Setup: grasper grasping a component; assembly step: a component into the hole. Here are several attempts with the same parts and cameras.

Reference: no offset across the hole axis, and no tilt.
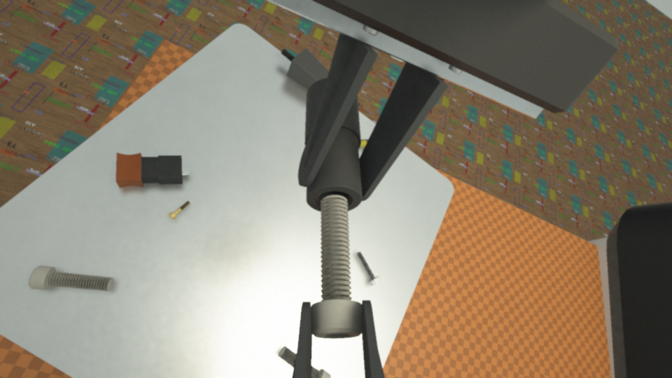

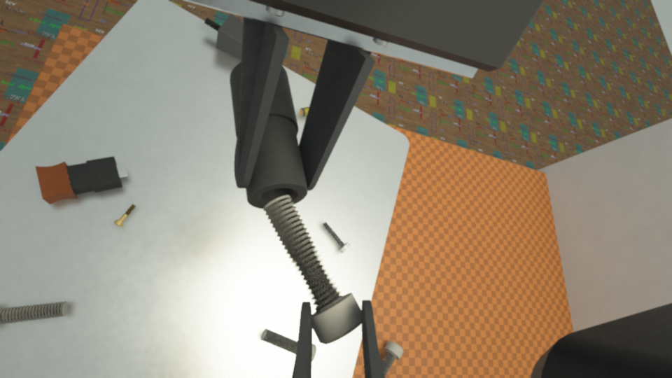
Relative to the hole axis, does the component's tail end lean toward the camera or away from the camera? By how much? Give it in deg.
away, 9°
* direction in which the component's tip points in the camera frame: [-0.48, -0.86, 0.19]
